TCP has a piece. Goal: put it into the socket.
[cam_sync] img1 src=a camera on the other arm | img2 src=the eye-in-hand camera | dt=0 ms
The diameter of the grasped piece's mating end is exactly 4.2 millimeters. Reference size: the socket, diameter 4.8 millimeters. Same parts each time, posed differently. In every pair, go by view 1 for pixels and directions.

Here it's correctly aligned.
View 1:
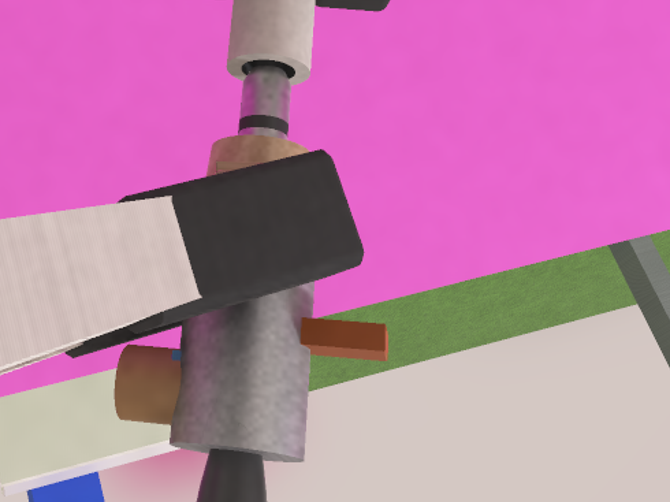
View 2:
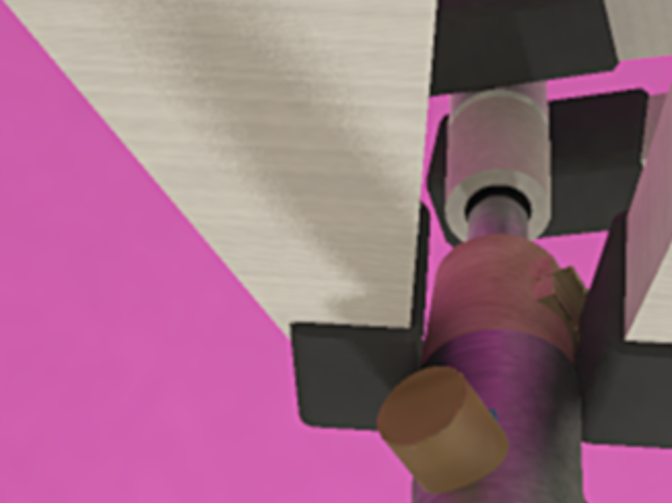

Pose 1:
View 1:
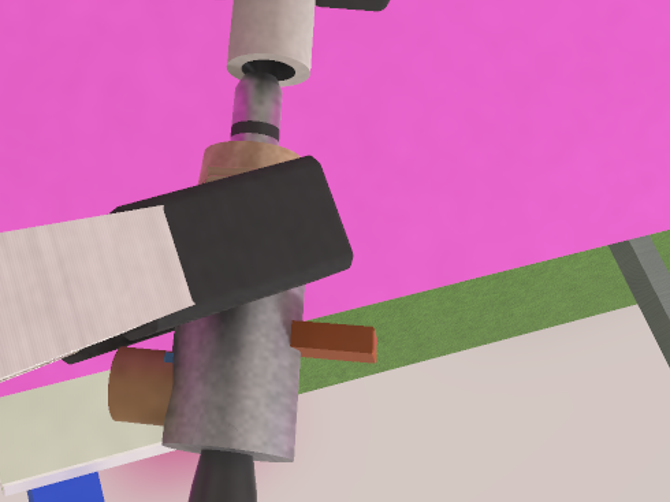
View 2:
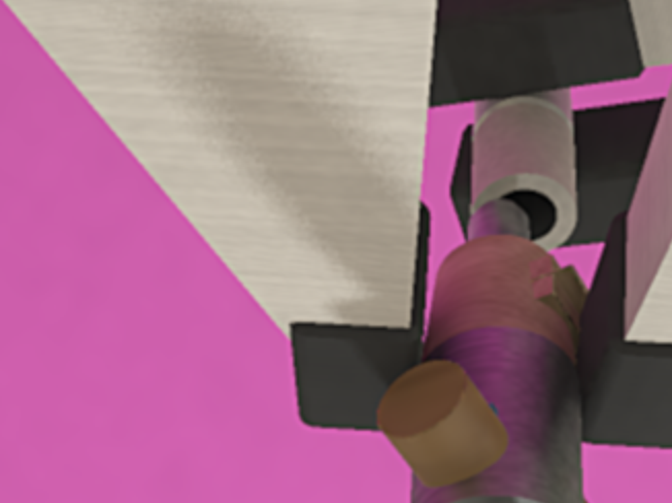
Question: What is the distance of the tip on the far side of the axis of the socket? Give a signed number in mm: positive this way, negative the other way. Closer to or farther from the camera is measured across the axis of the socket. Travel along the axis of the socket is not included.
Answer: 1.6
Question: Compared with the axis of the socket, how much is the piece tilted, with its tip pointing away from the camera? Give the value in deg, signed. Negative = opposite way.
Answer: 0
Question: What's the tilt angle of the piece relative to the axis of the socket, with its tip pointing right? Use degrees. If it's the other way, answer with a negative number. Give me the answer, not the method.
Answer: 0
